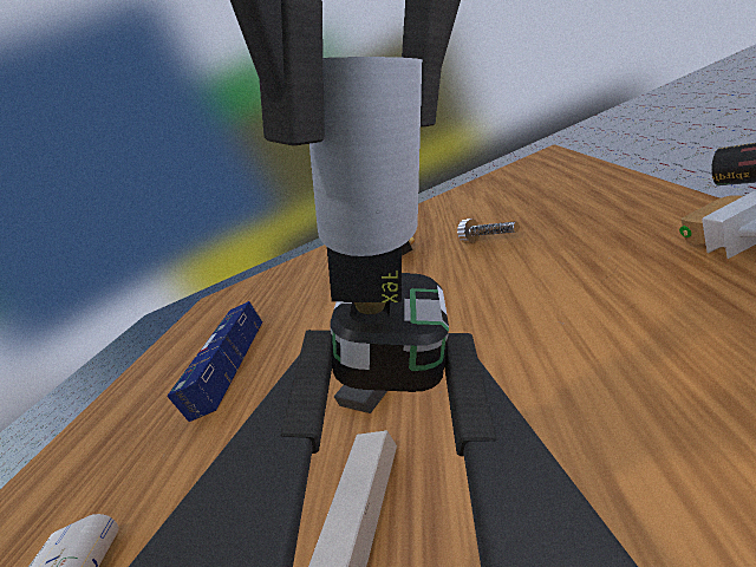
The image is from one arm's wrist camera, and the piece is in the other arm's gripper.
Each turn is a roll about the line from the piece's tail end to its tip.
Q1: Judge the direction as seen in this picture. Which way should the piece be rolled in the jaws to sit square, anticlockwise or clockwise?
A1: Clockwise
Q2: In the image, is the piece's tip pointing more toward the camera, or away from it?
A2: Away
